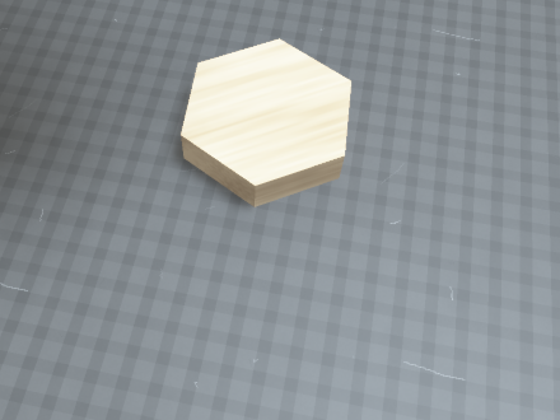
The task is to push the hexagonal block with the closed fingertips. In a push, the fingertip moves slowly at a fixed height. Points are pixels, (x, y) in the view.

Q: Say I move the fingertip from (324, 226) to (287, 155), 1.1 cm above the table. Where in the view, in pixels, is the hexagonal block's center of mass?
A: (267, 119)

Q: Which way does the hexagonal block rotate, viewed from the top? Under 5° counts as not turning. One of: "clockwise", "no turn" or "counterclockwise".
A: no turn
